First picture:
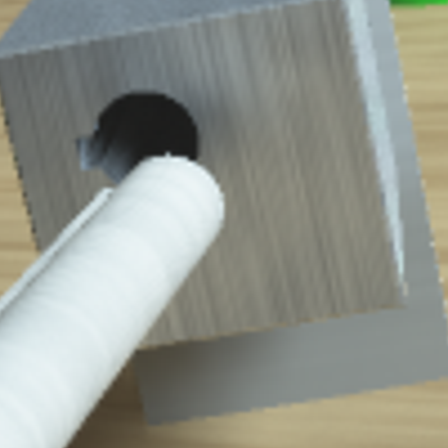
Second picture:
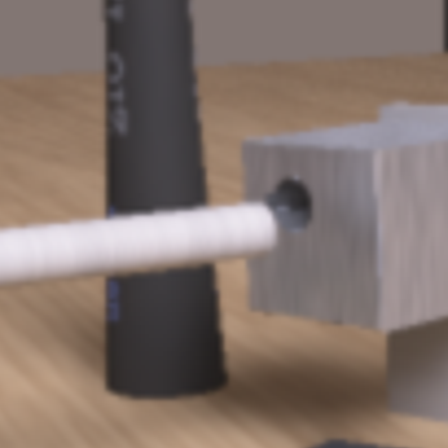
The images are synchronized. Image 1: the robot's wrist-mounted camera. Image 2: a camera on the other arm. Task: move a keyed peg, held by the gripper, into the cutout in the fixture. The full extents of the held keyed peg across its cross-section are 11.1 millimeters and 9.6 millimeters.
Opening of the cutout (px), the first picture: (146, 143)
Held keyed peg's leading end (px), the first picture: (172, 205)
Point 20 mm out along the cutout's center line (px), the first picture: (119, 215)
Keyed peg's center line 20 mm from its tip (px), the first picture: (100, 293)
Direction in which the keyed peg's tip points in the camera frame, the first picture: [0.18, -0.21, 0.96]
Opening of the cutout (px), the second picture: (292, 205)
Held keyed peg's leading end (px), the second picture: (259, 230)
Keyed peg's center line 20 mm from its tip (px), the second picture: (162, 241)
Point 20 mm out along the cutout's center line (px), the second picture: (212, 219)
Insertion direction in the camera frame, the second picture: [0.69, -0.17, 0.70]
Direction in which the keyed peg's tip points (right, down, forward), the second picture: [0.81, -0.12, 0.57]
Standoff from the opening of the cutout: 11 mm
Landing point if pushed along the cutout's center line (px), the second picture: (305, 221)
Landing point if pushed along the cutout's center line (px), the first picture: (184, 165)

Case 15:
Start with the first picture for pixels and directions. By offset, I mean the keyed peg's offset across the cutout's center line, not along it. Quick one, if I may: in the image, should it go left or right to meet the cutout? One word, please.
left

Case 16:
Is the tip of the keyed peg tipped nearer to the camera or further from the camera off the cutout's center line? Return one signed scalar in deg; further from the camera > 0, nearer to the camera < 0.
-4.5

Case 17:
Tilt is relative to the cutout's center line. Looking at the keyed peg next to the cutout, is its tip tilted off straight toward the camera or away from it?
Its tip is tilted off toward the camera.

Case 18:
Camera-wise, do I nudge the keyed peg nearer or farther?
nearer

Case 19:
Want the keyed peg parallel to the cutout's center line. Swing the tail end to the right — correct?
Yes

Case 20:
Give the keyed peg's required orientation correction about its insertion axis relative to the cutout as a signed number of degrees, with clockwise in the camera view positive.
-10.2°

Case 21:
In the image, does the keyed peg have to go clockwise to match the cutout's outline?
No.

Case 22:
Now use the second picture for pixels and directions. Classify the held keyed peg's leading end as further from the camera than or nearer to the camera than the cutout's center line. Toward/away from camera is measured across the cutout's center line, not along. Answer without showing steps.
Nearer

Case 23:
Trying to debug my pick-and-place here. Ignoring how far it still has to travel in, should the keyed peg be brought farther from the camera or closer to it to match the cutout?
Farther

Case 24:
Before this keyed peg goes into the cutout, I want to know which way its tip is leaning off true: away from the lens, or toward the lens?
Toward the lens

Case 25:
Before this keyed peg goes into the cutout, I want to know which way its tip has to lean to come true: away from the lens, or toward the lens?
Away from the lens
